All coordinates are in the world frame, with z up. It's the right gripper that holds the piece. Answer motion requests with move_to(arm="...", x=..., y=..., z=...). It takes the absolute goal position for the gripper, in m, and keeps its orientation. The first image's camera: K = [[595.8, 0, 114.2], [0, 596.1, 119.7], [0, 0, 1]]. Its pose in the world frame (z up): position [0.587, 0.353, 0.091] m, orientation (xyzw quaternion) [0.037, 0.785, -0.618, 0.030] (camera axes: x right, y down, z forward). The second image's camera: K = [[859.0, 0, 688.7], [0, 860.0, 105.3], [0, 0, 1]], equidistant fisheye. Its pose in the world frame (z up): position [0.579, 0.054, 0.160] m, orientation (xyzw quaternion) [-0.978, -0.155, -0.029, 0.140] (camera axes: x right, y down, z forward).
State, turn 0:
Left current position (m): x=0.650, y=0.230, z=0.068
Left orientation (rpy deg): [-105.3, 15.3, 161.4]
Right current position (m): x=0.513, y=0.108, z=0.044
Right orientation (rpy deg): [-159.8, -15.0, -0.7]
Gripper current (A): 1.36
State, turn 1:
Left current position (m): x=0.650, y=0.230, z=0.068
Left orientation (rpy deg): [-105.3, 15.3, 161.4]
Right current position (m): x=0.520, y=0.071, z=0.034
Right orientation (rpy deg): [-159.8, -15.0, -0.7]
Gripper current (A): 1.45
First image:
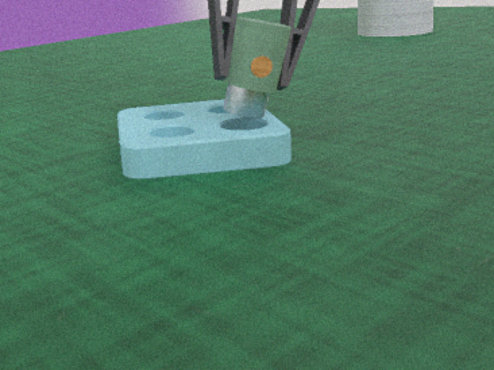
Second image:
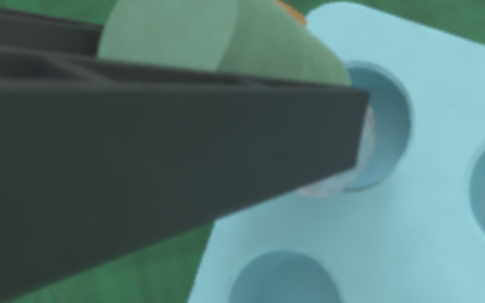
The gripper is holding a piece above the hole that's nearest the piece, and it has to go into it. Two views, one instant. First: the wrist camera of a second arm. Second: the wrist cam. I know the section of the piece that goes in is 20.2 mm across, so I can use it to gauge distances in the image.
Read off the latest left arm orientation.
[-105.3, 15.3, 161.4]
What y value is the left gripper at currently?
0.230
